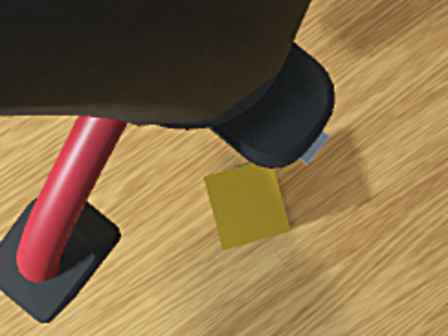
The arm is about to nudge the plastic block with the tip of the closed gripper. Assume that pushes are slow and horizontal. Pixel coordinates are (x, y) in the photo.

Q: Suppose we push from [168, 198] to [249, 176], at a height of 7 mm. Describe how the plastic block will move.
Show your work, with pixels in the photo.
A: In the photo, it goes mostly right.
The center of mass is at [248, 204].
The push's line passes above the center of mass.
Pushing right, above the center of mass, turns it clockwise.
Answer: It slides, and turns clockwise by about 45° (seen from above).
